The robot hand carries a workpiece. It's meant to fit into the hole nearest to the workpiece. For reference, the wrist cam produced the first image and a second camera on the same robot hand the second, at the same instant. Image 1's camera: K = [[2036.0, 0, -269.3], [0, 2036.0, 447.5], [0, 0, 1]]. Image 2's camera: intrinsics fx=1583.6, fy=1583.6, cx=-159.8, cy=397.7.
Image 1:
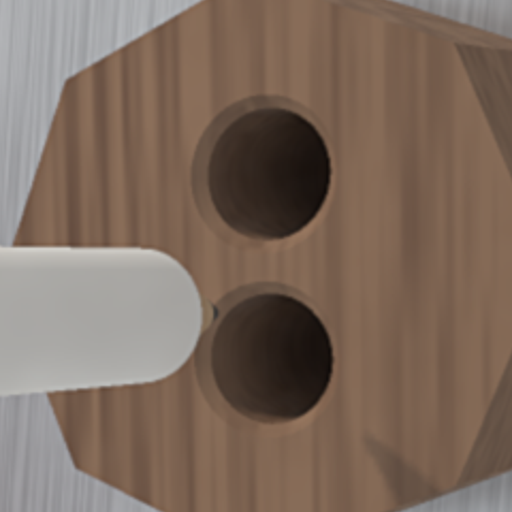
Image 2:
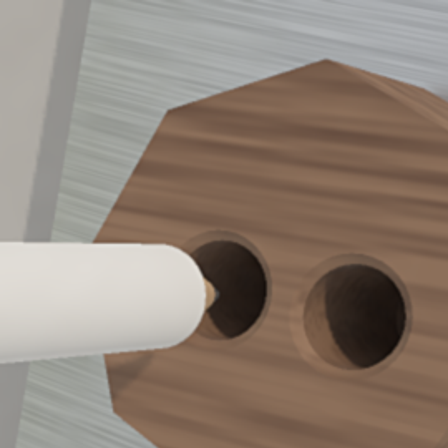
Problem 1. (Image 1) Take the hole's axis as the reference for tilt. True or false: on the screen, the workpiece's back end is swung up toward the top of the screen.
True

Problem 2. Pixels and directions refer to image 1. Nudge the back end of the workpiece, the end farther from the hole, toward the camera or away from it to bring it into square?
Away from it

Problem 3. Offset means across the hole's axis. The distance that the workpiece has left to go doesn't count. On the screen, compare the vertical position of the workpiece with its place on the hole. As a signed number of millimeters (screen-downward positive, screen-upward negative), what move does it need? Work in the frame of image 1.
+6.8 mm
